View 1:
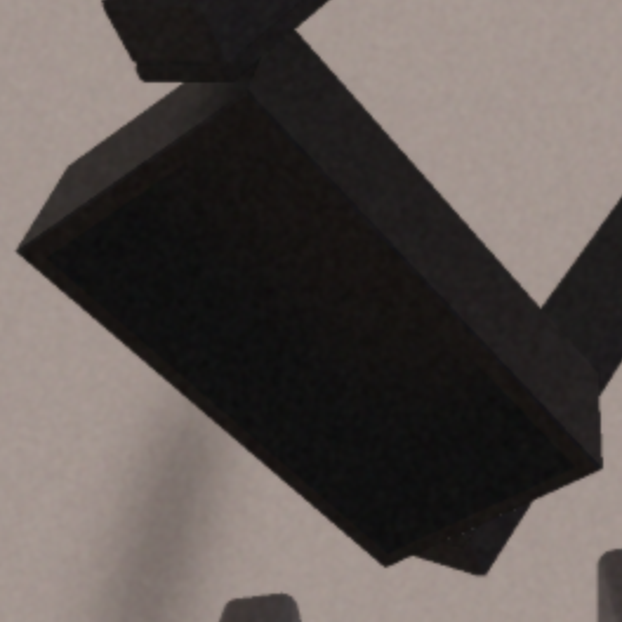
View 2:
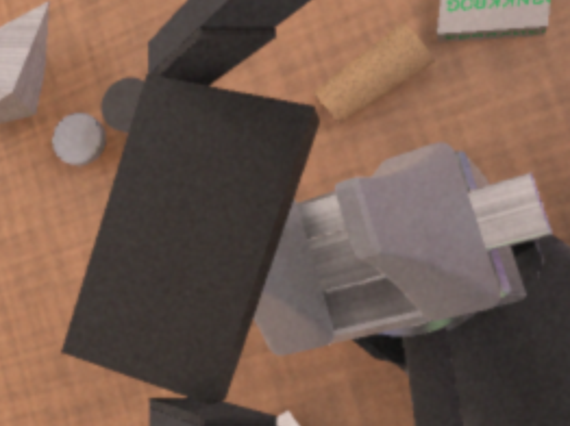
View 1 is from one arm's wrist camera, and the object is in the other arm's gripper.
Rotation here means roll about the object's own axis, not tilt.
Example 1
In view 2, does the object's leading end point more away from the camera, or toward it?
away

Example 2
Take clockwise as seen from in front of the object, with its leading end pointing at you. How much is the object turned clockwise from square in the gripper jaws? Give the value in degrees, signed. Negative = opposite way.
-18

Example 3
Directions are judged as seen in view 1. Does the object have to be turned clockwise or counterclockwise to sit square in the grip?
clockwise

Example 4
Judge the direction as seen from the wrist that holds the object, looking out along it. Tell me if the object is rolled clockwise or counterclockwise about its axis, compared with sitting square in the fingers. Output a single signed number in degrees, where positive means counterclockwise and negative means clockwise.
-18

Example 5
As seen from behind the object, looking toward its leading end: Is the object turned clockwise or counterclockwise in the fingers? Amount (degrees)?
clockwise, 18°
